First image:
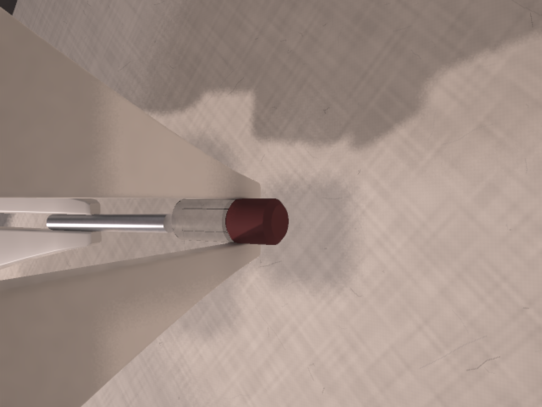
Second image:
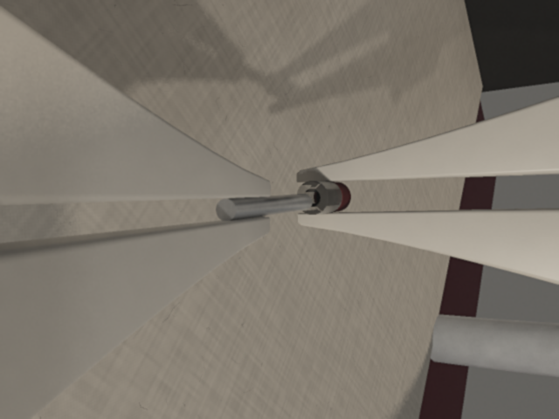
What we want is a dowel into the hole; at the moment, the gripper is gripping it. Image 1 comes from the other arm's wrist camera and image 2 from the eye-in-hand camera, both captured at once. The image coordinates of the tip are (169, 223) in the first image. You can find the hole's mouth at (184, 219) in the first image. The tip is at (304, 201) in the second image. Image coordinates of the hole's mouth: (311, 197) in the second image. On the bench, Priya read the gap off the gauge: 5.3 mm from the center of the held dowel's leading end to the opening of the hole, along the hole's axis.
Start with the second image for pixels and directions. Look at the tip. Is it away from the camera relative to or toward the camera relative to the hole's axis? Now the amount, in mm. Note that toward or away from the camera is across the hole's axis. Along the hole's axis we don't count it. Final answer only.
away, 0.4 mm

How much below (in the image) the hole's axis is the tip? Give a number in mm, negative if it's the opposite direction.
1.1

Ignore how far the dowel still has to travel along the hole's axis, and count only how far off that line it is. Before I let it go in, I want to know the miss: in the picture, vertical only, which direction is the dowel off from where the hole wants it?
Down

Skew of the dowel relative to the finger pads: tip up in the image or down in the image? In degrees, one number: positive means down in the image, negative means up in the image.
-1

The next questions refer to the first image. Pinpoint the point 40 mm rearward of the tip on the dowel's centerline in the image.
(69, 222)

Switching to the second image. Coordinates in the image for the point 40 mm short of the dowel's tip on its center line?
(242, 208)

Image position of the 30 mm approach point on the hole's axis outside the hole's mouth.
(272, 199)

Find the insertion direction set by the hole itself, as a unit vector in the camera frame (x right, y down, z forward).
[0.37, -0.03, 0.93]

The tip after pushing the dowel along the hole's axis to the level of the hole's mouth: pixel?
(310, 201)

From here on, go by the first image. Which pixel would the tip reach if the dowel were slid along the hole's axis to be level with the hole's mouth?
(185, 223)

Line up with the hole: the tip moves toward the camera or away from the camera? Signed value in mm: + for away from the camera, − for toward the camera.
-0.4

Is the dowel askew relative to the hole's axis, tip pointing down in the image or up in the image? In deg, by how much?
up, 1°
